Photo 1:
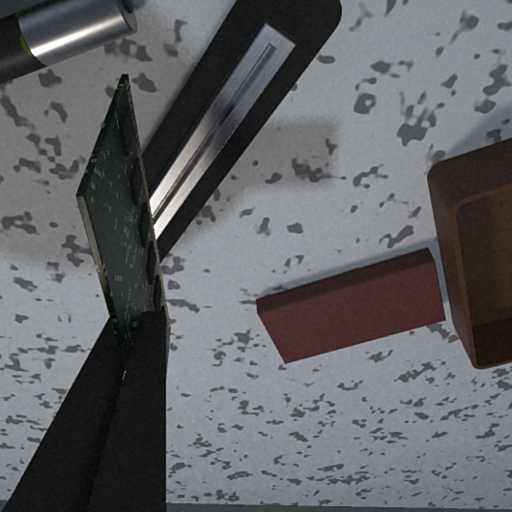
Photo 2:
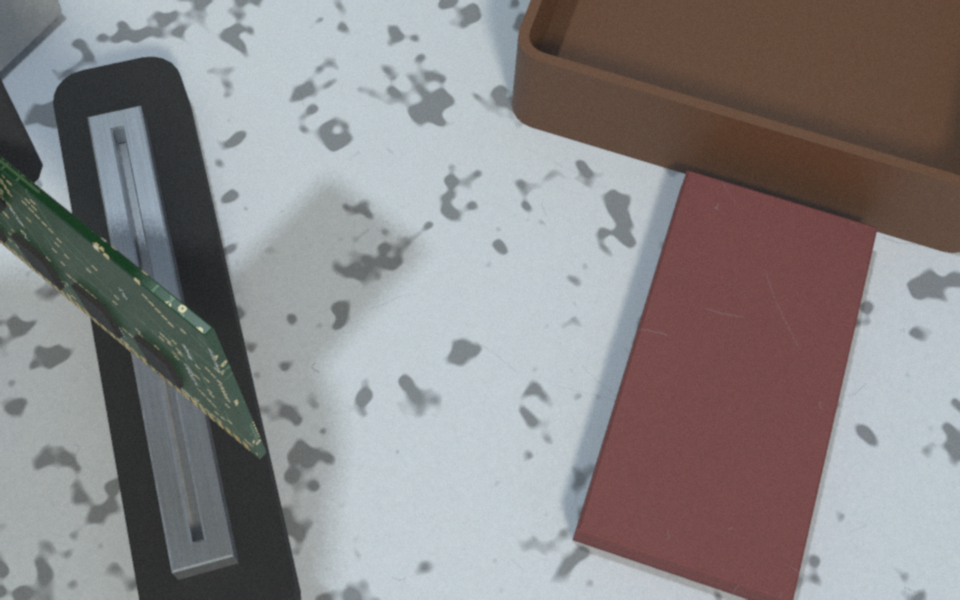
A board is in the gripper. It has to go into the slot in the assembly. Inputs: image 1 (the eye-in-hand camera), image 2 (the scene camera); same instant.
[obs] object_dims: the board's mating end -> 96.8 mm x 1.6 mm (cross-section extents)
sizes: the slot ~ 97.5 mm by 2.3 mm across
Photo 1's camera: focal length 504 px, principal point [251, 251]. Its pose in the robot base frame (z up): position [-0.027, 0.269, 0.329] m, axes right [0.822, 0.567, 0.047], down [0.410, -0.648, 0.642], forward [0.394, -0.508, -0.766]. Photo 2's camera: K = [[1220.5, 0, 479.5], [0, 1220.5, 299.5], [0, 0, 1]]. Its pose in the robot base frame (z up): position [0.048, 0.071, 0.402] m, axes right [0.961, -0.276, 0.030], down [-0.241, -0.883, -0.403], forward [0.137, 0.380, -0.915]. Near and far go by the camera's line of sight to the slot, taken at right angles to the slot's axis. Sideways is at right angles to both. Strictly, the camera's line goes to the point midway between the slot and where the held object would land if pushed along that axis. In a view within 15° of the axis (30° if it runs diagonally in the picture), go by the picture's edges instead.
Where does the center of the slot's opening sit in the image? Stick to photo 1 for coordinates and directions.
[195, 158]

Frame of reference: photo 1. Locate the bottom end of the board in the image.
[151, 225]

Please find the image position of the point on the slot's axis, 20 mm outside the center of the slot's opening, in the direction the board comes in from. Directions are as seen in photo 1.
[193, 187]

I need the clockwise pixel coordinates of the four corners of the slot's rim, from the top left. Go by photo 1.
[266, 49], [272, 53], [141, 242], [136, 240]

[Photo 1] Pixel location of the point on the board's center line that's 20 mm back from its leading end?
[144, 268]

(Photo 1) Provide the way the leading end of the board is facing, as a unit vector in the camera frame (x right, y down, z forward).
[-0.05, -0.64, 0.76]

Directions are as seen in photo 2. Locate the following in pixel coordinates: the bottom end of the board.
[63, 290]

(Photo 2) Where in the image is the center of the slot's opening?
[154, 319]

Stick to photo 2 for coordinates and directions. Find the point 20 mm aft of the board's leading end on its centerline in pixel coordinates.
[30, 239]

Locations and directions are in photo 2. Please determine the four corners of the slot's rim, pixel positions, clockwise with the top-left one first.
[113, 136], [123, 133], [201, 529], [190, 532]

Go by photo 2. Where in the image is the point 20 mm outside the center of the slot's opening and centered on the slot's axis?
[132, 279]

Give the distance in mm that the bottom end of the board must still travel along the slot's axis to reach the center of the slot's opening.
39 mm

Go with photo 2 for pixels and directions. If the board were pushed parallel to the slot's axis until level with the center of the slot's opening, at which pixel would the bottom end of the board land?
[116, 366]

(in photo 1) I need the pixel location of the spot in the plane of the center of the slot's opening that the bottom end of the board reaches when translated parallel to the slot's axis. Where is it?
[162, 163]

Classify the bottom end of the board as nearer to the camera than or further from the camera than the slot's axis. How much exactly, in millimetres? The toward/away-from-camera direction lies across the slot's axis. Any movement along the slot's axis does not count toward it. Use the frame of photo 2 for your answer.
Nearer, 5 mm

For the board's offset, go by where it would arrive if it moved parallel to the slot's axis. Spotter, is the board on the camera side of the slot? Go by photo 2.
Yes

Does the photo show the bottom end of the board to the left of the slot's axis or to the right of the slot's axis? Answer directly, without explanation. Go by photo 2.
Left

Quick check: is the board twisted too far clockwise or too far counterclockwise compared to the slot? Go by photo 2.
counterclockwise

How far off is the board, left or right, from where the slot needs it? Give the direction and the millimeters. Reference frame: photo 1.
12 mm left
